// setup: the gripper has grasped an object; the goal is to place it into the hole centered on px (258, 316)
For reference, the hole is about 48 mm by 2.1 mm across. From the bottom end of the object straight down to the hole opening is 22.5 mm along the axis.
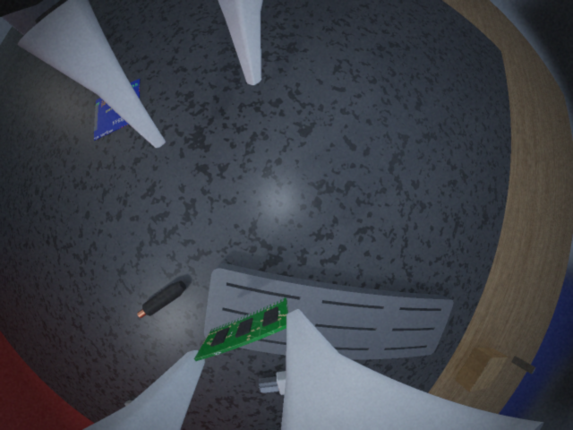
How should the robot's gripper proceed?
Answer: Swing the object's back end 3° to the right, pivoting on its leading end. Turn it 39° clockwise, as seen from its back end. Shift the object 6 mm to the right and 11 mm further from the camera. Then slide it straight in.
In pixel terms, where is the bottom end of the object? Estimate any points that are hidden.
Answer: [247, 315]
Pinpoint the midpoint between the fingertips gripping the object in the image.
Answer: [242, 340]
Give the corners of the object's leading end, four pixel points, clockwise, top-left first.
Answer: [212, 328], [285, 297], [286, 299], [213, 330]
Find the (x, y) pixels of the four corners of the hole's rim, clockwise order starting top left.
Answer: [222, 307], [294, 321], [293, 323], [222, 310]
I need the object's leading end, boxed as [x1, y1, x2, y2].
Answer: [212, 297, 286, 330]
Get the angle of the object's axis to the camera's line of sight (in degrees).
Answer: 27°
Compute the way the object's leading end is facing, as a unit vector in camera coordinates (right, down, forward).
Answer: [-0.03, 0.00, 1.00]
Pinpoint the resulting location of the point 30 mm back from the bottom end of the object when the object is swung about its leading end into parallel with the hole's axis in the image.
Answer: [241, 345]
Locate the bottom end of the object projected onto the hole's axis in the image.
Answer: [256, 333]
